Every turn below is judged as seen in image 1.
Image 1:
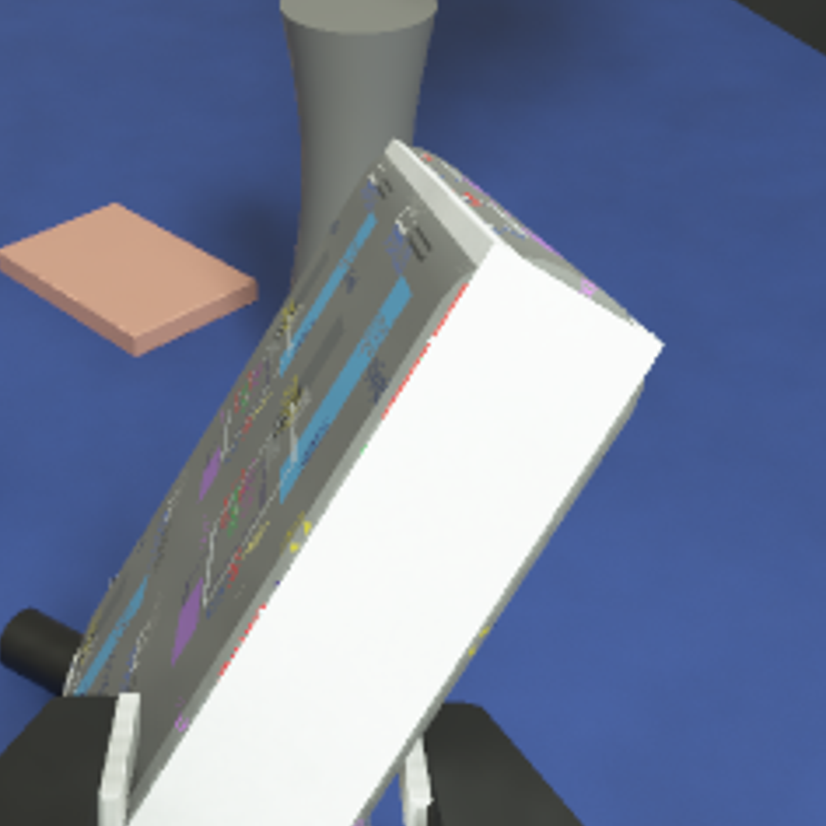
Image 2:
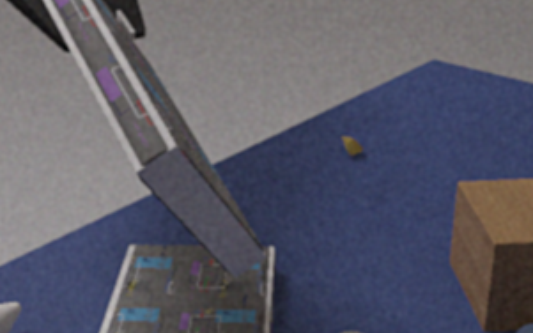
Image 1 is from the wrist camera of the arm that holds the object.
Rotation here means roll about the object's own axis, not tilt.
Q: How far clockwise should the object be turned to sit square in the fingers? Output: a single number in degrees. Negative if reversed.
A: -30.0
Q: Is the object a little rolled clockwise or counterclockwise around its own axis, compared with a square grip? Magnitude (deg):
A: 30.0° clockwise
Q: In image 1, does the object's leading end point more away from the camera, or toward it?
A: Away
